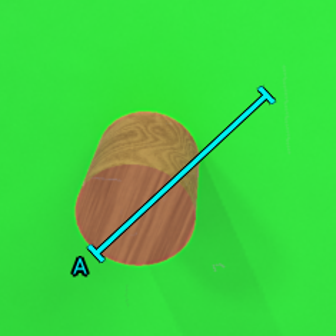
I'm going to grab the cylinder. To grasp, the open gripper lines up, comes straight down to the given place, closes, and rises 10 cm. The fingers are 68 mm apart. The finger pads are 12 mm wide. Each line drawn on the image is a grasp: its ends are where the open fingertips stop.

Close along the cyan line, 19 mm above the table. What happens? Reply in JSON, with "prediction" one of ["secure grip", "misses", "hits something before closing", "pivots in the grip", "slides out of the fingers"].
{"prediction": "secure grip"}
